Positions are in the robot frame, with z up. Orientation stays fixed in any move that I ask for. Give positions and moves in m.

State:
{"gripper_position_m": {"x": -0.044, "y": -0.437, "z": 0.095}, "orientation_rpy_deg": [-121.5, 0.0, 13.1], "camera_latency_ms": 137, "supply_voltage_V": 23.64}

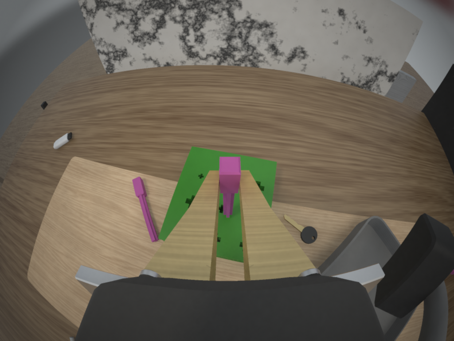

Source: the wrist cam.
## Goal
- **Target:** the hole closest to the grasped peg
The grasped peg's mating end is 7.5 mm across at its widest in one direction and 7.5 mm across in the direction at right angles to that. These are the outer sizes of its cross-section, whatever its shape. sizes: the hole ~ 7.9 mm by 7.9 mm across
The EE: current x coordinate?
-0.044
